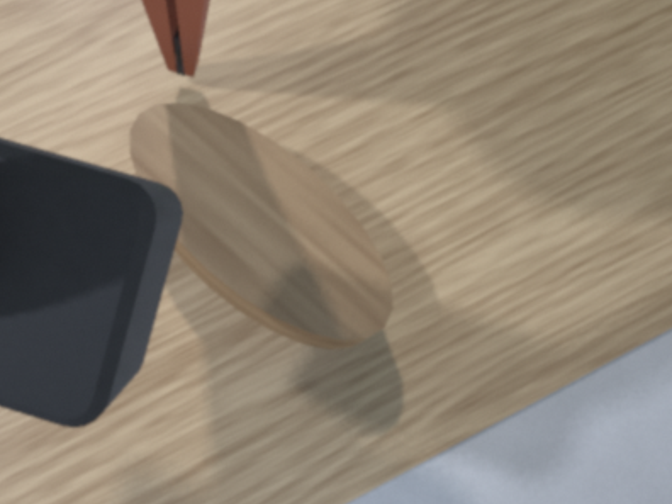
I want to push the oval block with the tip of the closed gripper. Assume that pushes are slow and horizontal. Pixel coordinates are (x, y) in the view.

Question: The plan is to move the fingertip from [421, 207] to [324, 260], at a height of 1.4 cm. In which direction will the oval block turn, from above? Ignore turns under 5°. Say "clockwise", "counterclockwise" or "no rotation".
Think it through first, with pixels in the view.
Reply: In the view, it goes mostly left.
The center of mass is at [255, 228]. Projected to the push's height, it's at [256, 224].
The push's line passes below the center of mass.
Pushing left, below the center of mass, turns it clockwise.
Answer: clockwise
